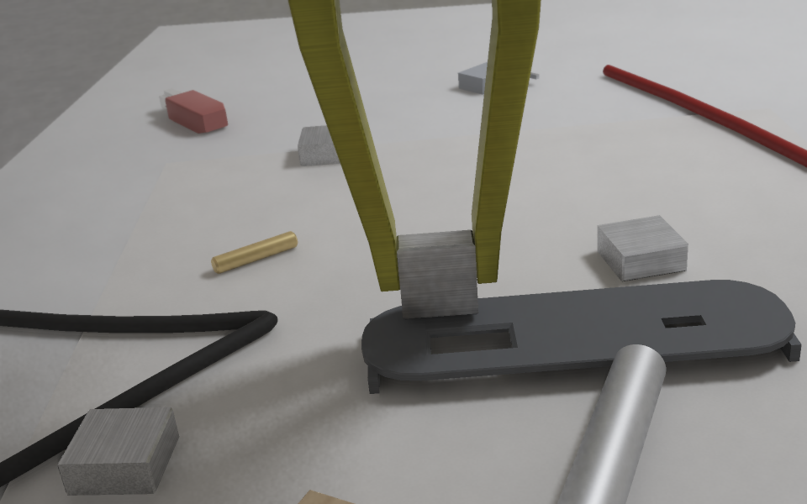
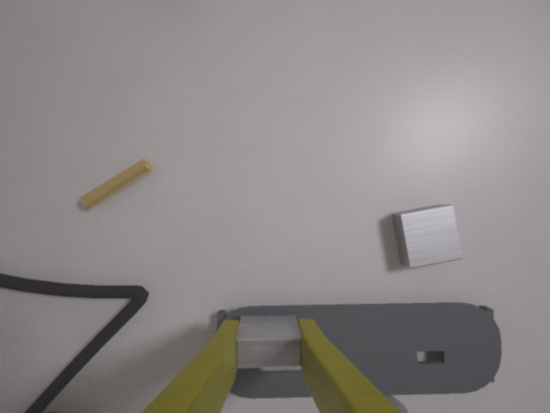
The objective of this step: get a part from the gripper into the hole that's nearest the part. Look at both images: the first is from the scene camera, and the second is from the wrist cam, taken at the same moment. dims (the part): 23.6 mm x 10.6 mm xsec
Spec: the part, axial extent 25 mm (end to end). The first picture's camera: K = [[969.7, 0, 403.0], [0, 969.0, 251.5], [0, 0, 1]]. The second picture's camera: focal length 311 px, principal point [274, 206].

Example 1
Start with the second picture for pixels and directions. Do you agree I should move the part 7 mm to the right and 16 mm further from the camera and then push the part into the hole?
Yes. It's already straight, so go ahead.
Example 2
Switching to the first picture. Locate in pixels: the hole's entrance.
[470, 338]
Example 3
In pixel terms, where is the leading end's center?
[440, 309]
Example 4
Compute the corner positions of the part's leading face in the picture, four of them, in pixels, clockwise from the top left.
[404, 304], [474, 299], [476, 314], [405, 319]
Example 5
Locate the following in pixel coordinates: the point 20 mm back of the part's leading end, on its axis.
[436, 253]
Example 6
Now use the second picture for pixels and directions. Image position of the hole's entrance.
[287, 360]
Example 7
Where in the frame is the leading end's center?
[268, 327]
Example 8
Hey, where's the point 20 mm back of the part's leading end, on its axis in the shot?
[268, 347]
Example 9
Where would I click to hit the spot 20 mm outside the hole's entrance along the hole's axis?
[291, 386]
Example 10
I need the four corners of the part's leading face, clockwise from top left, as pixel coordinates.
[242, 317], [293, 315], [293, 337], [242, 338]
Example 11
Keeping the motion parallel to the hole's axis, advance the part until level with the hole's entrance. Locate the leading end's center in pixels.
[268, 325]
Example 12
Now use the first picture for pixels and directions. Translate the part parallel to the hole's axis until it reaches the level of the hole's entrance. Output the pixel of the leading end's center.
[440, 313]
